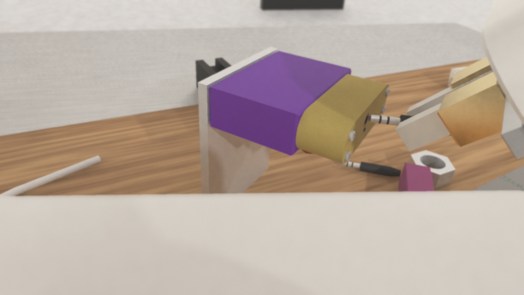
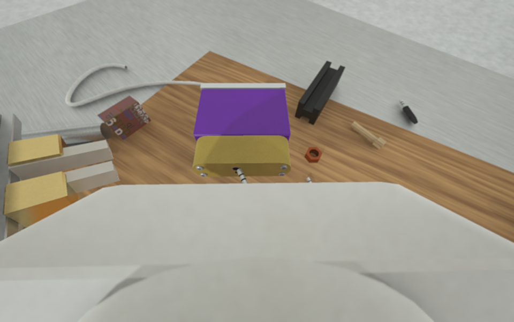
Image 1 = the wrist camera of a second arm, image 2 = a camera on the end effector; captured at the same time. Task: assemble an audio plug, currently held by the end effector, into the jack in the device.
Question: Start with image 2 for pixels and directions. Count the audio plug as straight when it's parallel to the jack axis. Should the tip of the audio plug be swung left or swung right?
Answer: It should be swung right.
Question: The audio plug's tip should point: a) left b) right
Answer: b
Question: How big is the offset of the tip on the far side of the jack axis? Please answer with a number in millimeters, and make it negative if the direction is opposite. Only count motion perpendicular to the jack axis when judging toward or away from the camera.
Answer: -0.5
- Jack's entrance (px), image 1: (366, 119)
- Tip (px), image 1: (369, 118)
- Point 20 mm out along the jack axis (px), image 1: (411, 133)
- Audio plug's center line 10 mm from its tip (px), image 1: (391, 121)
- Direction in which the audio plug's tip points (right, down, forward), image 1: [-0.99, -0.14, 0.07]
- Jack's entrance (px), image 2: (235, 168)
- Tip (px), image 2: (238, 169)
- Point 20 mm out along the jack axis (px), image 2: (234, 198)
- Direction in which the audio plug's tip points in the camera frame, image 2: [-0.41, -0.81, 0.42]
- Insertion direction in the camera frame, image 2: [-0.02, -0.87, 0.49]
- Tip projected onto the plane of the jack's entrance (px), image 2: (238, 168)
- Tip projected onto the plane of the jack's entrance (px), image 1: (367, 117)
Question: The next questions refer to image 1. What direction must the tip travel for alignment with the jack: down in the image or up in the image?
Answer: Down
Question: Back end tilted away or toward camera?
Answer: away
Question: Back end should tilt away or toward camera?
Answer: toward
